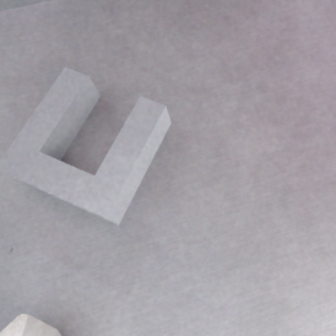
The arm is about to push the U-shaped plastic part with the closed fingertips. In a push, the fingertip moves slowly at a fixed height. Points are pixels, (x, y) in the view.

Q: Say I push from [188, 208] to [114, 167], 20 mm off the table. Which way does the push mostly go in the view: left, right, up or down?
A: left

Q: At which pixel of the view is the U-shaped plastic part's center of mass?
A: [86, 151]

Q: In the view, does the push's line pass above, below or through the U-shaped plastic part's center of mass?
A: Through it

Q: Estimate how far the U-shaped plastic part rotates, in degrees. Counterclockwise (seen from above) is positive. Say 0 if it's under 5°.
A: 0
